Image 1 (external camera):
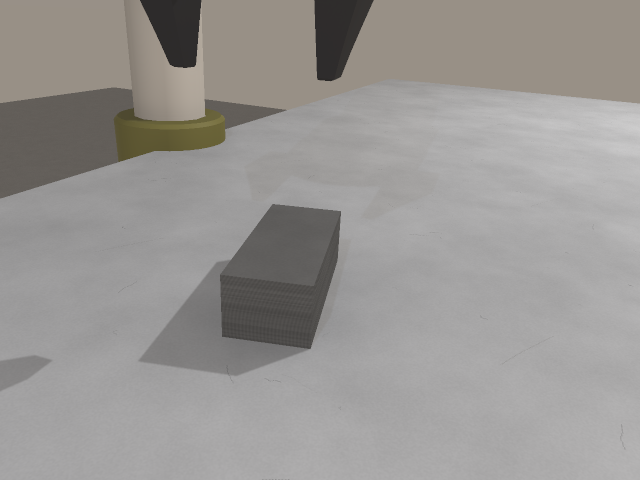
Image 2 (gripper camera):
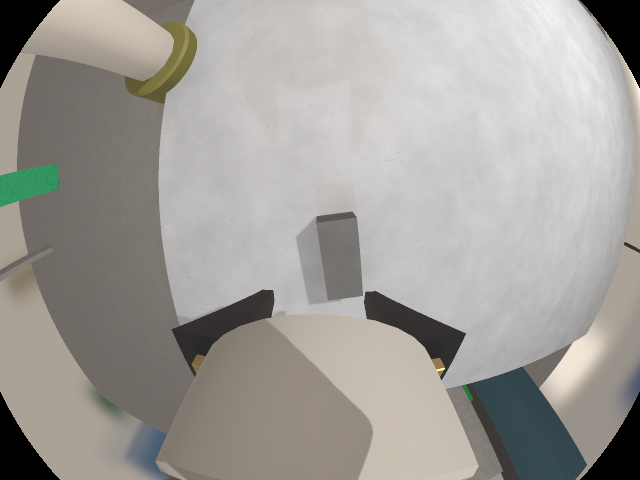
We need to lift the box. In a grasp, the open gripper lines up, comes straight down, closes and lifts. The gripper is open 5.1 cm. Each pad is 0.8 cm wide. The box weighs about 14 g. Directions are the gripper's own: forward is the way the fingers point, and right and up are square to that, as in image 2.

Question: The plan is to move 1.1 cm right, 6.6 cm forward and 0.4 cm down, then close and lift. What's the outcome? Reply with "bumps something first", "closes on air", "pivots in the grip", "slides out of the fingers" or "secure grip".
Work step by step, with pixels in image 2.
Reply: Open fingertips: [302, 257] and [362, 258]
Their height above the table: 1.8 cm
Way in: clear.
The fingers overlap it by 0.7 cm from their tips.
Width at the pads: 3.2 cm
Once gripped, the pads press on it about 5° from head-on.
Weight: about 14 g
Center of mass: [340, 256], 0.1 cm horizontally from the middle of where it's gripped
The pads can hold that.
Answer: secure grip
